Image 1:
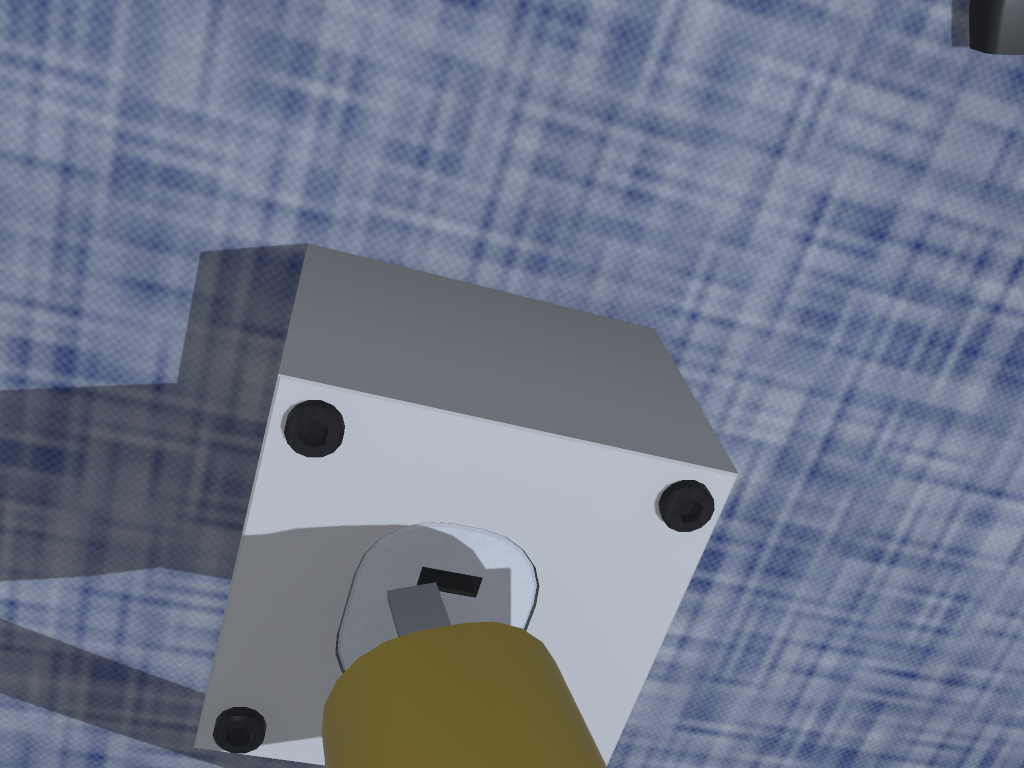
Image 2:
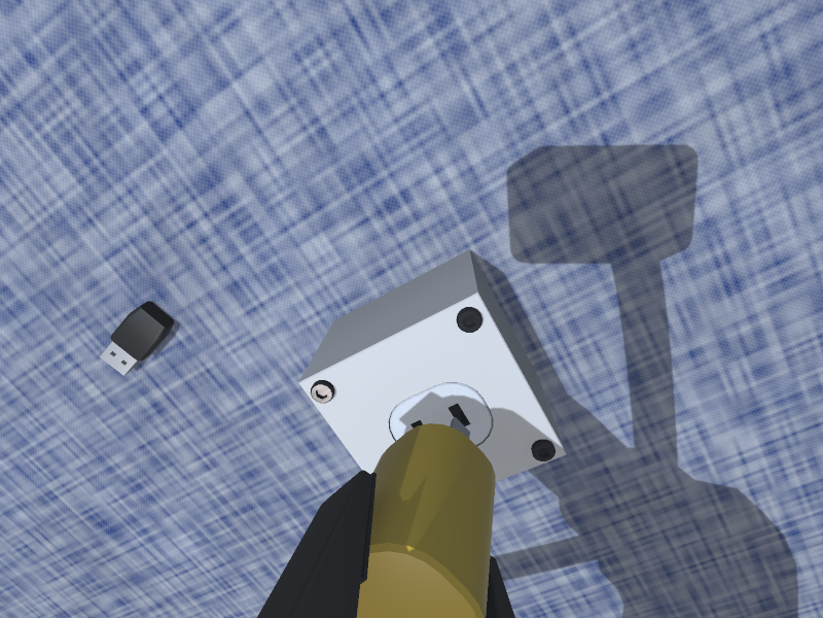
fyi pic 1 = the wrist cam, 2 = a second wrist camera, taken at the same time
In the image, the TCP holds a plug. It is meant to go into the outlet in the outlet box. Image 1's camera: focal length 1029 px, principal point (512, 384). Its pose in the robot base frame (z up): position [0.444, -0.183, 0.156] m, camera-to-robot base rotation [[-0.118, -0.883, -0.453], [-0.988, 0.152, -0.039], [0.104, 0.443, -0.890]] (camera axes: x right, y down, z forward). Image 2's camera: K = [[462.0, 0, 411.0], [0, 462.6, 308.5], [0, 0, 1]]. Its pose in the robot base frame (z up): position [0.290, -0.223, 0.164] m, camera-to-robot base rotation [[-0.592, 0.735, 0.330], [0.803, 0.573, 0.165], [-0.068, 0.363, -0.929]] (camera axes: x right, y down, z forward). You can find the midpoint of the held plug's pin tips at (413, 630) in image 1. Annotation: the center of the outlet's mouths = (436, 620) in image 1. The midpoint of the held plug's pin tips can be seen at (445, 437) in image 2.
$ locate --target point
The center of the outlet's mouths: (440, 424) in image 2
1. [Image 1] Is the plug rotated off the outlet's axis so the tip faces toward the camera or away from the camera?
Away
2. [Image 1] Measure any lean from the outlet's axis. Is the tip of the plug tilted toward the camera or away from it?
away
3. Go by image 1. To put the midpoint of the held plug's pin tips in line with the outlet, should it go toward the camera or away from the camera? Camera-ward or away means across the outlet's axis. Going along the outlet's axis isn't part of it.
Away
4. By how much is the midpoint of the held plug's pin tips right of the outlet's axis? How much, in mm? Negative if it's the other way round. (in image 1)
-3.1
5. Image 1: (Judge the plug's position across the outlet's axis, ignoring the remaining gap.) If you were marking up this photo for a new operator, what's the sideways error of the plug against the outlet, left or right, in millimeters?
Left, 3.1 mm
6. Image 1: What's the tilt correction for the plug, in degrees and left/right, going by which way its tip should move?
10° right
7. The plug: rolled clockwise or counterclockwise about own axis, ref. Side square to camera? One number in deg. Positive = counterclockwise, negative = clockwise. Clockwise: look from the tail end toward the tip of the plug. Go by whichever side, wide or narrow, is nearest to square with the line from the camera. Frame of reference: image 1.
-11
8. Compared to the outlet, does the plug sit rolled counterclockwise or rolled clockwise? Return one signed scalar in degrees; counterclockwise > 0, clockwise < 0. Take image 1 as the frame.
17
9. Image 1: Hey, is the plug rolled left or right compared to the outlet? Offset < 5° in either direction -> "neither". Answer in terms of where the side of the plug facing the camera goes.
Left
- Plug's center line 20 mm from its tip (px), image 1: (446, 737)
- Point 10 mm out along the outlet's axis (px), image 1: (439, 672)
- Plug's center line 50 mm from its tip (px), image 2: (408, 574)
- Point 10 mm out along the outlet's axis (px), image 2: (440, 445)
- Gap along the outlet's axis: 2.7 mm
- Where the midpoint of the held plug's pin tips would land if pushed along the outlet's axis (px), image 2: (445, 432)
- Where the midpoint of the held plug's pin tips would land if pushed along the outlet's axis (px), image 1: (413, 616)
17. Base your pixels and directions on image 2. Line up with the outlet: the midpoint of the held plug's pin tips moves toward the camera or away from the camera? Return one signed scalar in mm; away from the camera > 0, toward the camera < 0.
-2.8
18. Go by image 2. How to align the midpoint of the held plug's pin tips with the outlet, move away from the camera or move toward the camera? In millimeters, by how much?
Toward, 2.8 mm
